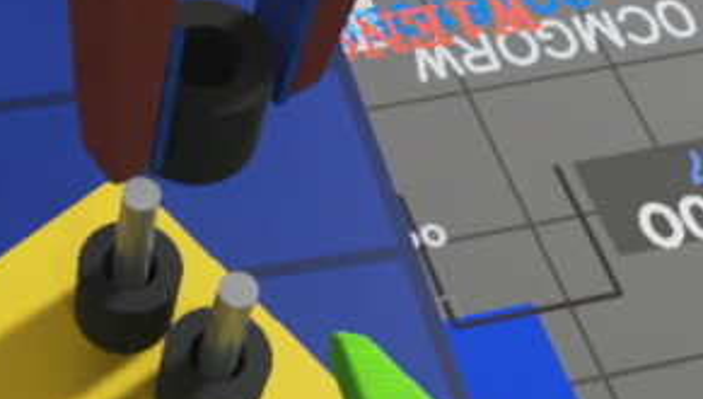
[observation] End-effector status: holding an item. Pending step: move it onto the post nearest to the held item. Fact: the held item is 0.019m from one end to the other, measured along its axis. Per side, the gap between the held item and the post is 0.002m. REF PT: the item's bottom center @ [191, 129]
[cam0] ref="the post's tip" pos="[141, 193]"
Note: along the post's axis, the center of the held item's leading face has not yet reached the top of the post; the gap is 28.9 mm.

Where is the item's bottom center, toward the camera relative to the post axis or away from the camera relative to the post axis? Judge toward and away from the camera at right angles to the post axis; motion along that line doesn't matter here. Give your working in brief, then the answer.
Bottom at [191, 129], post at [141, 193]
Gap along the axis ≈ 28.9 mm
Pushed straight on, it lands at [172, 226]
Its miss has a component of 27.3 px toward the camera
Scale that way ≈ 4.86 px/mm
Offset = 27.3 / 4.86 = 5.6 mm
=> Toward
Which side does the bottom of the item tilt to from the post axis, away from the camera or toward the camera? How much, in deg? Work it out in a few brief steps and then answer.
Bottom at [191, 129]
10 mm back along its center line: [198, 91]
If it were straight, that would be at [199, 89]
The difference has a component of 2.2 px toward the camera
At about 5.44 px/mm, that's 2.2 / 5.44 = 0.4 mm
Its top leans asin(0.4 / 10) = 2° that way, so its bottom points away from the camera
=> Away, 2°
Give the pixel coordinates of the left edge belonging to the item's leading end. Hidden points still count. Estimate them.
[126, 118]
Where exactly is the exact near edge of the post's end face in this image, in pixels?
[138, 210]
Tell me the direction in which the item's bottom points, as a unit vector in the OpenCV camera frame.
[-0.01, 0.48, 0.88]
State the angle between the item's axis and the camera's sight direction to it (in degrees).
34°
